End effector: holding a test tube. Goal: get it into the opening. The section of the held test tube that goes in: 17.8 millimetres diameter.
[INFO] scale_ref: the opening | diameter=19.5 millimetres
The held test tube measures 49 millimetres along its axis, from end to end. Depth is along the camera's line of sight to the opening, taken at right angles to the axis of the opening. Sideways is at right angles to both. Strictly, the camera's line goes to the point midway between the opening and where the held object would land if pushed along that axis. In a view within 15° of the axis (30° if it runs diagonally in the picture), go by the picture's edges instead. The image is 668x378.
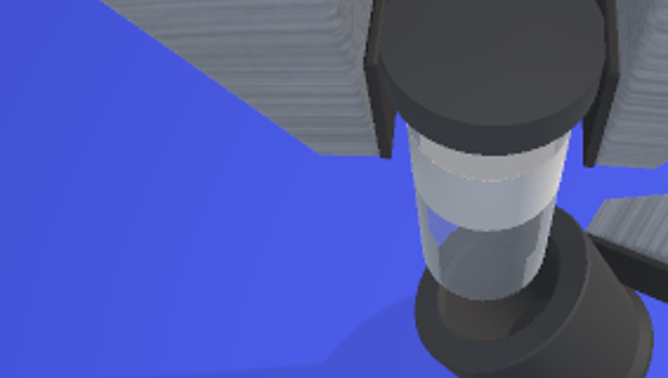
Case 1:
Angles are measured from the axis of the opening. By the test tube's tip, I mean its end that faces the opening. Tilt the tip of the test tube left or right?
Right

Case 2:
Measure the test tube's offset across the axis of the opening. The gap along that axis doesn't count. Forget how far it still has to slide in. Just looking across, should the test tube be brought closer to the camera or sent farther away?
closer

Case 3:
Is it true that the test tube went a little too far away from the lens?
Yes

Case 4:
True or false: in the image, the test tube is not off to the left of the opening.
True

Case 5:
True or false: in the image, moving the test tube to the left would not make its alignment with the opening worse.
True

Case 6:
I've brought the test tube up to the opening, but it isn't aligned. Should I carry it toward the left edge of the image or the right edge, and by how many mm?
The left edge, 2 mm

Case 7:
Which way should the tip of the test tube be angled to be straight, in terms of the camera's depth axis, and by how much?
Toward the camera, 27°

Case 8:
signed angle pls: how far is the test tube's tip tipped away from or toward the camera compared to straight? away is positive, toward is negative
+27°

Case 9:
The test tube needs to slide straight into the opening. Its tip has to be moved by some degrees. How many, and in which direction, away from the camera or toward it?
27 degrees, toward the camera.
